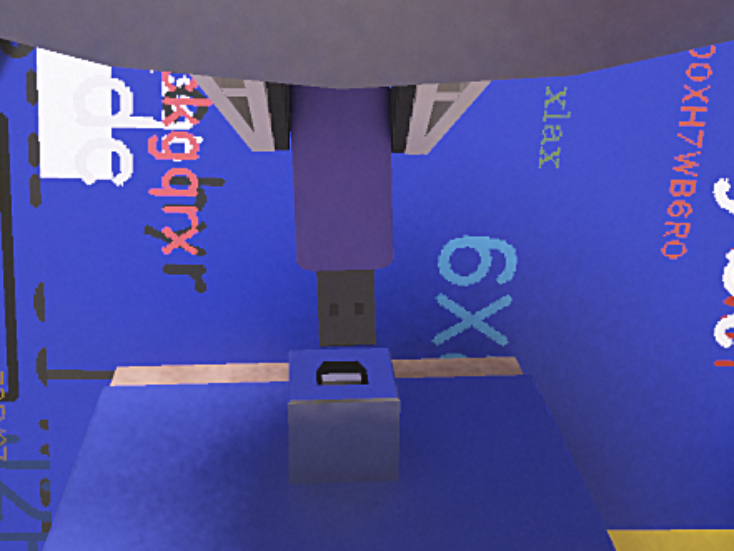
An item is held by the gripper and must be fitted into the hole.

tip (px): (347, 335)
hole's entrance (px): (341, 372)
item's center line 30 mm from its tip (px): (341, 134)
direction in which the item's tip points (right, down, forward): [0.03, 0.98, 0.22]
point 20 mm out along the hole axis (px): (342, 260)
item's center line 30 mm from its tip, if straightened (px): (349, 135)
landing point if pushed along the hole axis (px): (347, 429)
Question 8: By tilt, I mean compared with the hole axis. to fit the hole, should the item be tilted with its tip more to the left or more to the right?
left
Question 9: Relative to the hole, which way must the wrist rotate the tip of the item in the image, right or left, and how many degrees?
Left, 2 degrees
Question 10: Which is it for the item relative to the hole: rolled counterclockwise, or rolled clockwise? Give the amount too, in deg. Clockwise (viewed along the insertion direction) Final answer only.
clockwise, 3°
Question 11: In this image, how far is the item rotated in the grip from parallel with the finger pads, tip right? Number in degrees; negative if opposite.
+3
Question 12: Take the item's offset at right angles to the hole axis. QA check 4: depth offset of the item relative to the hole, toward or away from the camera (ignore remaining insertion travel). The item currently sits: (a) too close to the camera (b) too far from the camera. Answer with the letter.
a
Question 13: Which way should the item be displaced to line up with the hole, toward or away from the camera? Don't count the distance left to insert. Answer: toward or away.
away
